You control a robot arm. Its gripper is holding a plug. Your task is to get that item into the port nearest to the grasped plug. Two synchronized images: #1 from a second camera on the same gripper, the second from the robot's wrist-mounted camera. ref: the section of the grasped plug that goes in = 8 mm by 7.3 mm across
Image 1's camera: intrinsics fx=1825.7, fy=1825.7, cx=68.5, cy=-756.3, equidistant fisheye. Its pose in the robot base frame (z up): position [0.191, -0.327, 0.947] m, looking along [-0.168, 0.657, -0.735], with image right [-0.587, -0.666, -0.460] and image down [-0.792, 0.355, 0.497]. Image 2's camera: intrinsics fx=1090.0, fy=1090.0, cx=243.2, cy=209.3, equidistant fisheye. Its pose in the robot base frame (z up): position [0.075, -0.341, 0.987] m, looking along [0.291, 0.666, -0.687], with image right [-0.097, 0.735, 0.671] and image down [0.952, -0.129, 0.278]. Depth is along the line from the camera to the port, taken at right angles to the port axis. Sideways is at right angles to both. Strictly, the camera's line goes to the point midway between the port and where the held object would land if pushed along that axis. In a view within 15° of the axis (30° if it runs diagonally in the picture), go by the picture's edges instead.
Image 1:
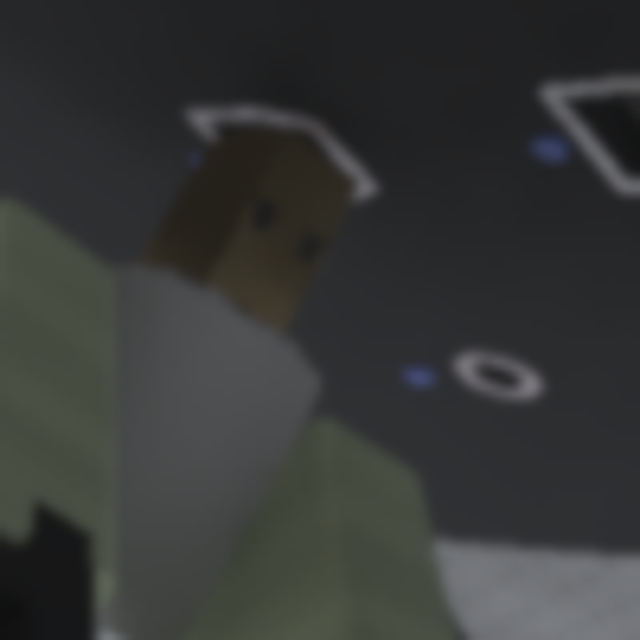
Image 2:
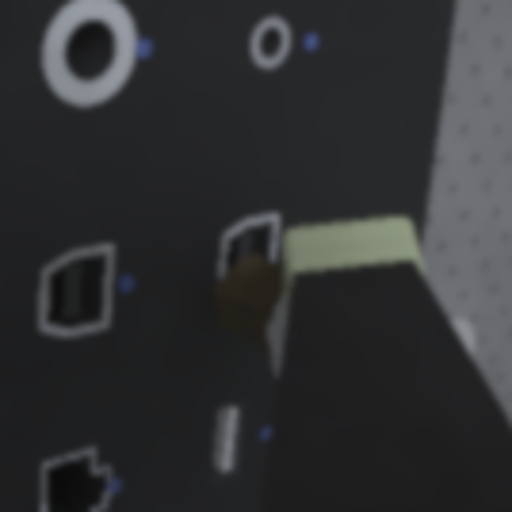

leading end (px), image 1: (293, 163)
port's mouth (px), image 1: (287, 158)
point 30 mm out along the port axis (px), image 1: (62, 568)
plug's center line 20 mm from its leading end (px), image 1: (135, 445)
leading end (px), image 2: (236, 292)
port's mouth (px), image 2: (248, 256)
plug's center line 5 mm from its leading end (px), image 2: (264, 305)
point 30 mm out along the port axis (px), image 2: (432, 339)
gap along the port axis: 2.8 mm
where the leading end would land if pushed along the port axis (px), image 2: (221, 285)
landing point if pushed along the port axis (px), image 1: (312, 126)
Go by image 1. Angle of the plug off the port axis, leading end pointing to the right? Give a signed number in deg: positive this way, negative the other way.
1
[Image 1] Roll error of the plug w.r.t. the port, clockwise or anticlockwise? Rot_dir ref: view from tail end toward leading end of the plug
anticlockwise
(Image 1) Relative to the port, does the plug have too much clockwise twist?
No.
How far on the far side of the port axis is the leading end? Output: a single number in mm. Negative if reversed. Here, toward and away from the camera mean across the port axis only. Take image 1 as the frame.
-5.2
